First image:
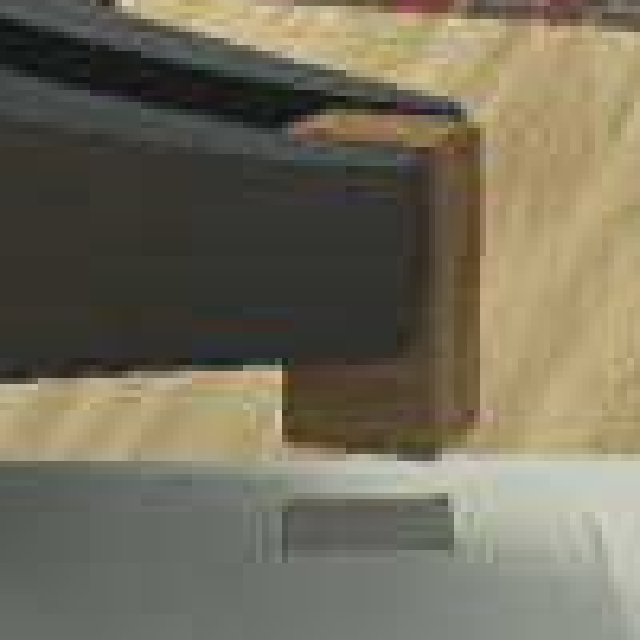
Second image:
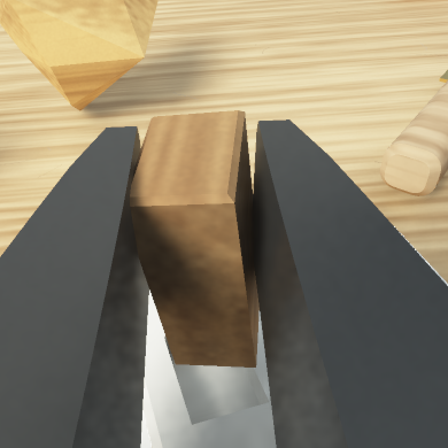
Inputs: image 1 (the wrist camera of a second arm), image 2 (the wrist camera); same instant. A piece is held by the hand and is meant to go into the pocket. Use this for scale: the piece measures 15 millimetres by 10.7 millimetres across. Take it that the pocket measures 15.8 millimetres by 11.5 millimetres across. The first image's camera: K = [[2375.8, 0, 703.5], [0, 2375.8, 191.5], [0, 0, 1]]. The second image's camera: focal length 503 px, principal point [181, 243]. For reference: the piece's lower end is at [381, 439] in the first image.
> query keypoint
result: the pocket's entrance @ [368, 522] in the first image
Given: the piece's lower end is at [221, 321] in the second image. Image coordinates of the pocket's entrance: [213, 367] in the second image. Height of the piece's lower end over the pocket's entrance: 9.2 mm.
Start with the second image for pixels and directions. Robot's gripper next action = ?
Tilt the piece's upper end 7° right and 3° away from the camera, pivoting on its tip. Turn it 25° counterclockwise, as seen from its upper end. Move the piece 1.2 mm left and 1.4 mm toward the camera. Then guide it straight in.
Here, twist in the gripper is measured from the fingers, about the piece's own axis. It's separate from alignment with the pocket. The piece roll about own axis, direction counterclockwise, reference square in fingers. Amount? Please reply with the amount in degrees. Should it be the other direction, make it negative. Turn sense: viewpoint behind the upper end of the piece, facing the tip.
-8
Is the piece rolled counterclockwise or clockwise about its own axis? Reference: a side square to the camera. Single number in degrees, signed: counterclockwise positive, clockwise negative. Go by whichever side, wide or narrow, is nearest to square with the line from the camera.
-15
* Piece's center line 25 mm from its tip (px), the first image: [382, 171]
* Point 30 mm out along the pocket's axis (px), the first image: [374, 220]
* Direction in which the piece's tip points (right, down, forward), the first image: [-0.03, 0.98, 0.20]
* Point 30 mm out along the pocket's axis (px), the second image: [210, 213]
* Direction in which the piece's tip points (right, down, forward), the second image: [0.17, 0.69, 0.70]
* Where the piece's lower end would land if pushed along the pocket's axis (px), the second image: [220, 359]
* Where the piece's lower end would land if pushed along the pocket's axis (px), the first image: [379, 530]
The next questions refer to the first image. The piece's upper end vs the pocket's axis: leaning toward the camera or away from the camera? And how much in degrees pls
Away, 7°
